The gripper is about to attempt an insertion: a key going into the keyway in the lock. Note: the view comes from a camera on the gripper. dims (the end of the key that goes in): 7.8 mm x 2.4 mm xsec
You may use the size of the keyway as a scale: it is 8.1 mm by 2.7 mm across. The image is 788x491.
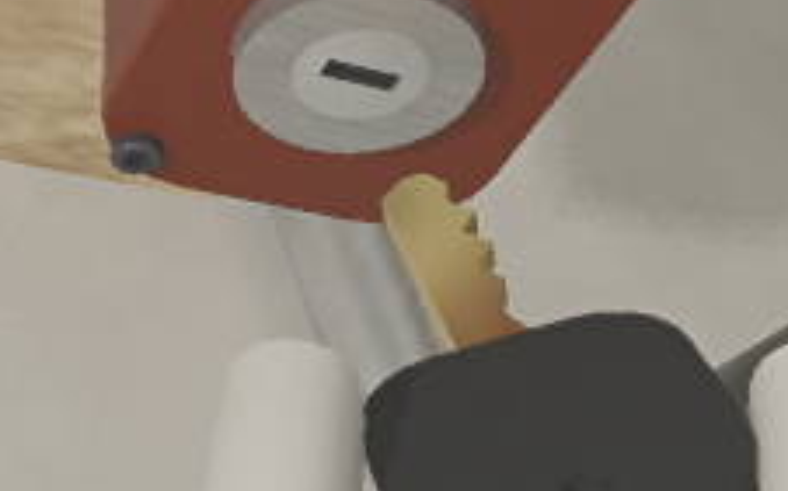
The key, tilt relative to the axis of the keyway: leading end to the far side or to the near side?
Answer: far side
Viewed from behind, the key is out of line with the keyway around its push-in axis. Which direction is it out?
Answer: Counterclockwise
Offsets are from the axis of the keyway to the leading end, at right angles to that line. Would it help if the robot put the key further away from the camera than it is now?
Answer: No
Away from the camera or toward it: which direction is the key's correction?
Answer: Toward the camera.
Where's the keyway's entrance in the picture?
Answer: (360, 75)
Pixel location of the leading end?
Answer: (414, 186)
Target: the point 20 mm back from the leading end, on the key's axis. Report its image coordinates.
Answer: (468, 286)
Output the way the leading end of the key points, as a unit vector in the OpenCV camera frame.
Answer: [-0.29, -0.35, 0.89]
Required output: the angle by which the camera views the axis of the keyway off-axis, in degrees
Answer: 50
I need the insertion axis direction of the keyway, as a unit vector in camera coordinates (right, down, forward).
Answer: [-0.13, -0.74, 0.66]
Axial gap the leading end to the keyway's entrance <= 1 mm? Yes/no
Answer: no
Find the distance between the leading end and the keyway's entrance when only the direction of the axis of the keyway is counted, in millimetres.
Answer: 10.9
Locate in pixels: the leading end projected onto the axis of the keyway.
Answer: (368, 162)
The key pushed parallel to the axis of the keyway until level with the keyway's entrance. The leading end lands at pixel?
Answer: (404, 100)
